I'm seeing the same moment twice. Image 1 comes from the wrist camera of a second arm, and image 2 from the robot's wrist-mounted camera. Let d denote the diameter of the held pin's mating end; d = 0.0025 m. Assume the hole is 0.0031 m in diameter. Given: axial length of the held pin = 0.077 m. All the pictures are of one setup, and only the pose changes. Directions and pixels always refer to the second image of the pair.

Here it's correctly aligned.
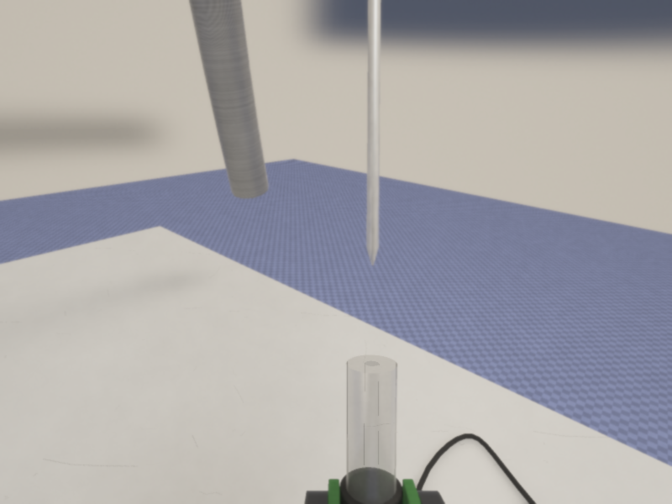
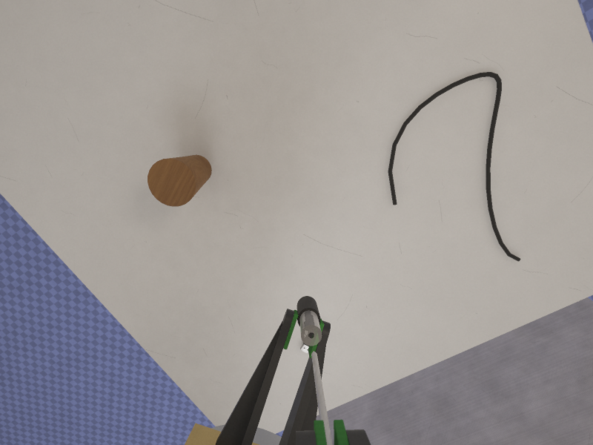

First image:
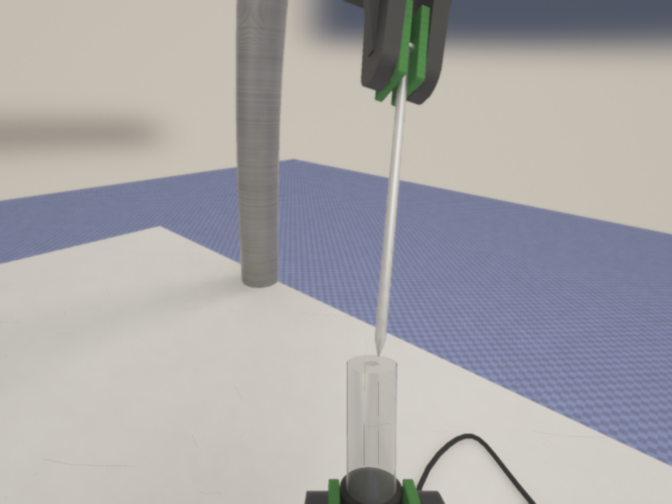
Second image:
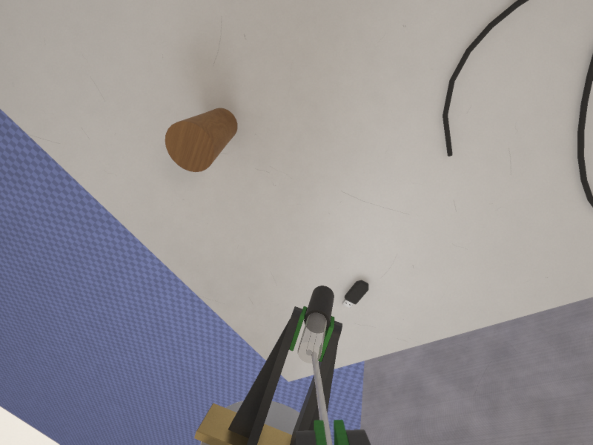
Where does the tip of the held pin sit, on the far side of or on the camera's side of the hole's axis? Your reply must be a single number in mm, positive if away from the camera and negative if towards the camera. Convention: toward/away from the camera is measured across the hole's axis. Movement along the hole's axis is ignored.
-1.8

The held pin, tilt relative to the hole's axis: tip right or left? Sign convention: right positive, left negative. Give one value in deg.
-7.9

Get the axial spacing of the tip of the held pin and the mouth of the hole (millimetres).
0.8 mm
